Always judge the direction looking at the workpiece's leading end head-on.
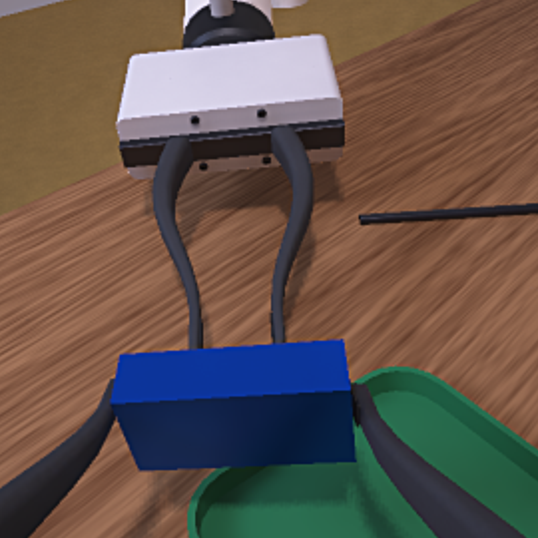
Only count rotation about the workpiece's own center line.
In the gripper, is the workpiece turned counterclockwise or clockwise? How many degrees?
Clockwise, 8.5 degrees
